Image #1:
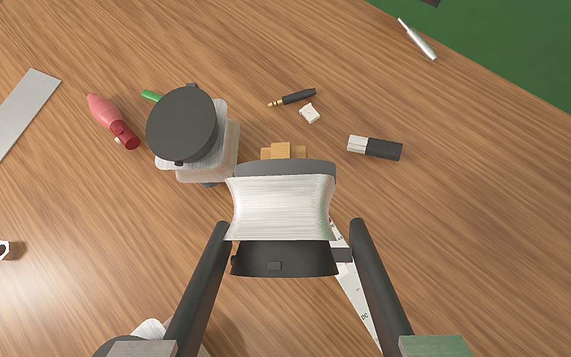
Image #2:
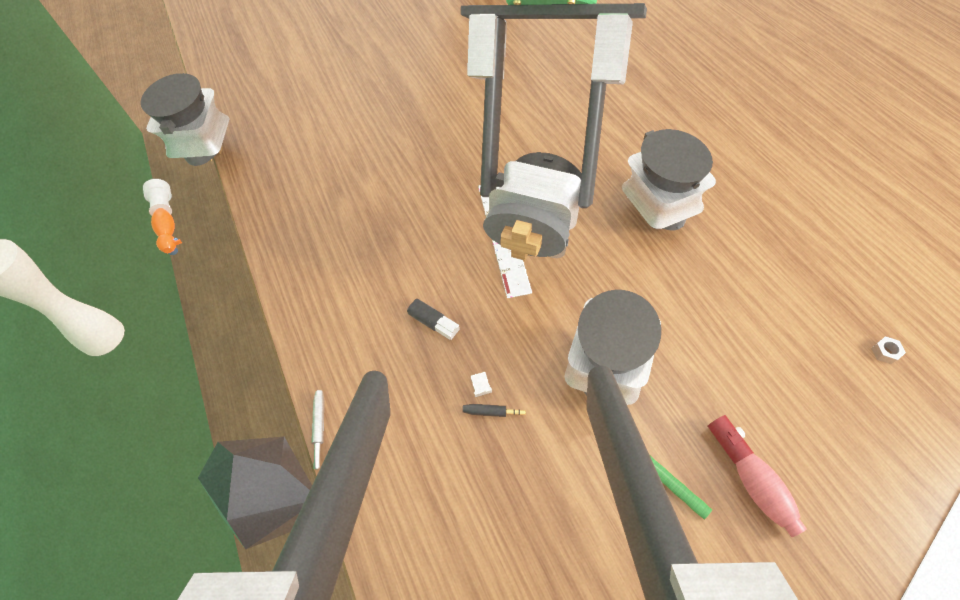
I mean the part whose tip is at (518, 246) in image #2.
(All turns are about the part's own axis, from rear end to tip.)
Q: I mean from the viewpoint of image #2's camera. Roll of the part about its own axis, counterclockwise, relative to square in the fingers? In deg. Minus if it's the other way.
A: -8.6

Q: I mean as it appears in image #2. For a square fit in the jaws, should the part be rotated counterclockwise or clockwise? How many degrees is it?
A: 8.6 degrees counterclockwise

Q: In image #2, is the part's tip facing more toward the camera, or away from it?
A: Toward

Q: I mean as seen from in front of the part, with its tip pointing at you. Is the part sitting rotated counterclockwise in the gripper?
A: No
